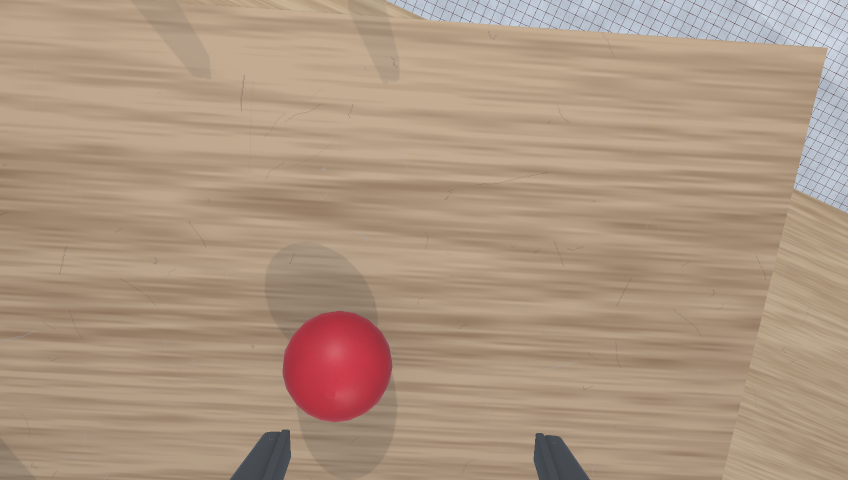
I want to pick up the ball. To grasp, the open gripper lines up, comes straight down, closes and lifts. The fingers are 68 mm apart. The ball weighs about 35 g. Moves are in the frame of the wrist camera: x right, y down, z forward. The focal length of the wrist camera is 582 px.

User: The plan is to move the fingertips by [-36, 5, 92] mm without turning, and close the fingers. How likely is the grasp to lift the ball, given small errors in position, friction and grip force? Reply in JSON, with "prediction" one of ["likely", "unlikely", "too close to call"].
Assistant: {"prediction": "too close to call"}

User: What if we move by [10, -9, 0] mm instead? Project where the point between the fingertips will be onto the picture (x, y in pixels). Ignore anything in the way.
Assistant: [448, 412]

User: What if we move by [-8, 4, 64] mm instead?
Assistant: [394, 396]
